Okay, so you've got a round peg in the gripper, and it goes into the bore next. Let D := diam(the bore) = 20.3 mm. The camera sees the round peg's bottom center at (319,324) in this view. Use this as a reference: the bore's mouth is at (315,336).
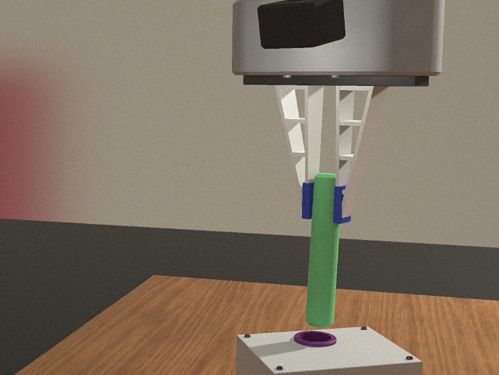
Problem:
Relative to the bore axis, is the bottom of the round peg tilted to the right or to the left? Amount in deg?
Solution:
left, 1°
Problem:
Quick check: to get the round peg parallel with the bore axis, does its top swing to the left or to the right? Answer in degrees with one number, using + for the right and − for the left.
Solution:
-1
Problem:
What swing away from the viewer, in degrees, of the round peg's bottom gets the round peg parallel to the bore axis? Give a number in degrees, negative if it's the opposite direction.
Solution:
+2
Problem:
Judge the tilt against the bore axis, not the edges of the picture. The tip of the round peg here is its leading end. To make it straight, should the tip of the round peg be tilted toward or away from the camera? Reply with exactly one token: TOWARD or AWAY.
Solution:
AWAY
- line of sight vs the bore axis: 73°
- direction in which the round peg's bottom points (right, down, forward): [-0.05, 0.99, 0.09]
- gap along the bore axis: 8.4 mm
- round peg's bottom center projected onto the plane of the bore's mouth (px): (318,337)
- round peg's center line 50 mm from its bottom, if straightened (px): (322,245)
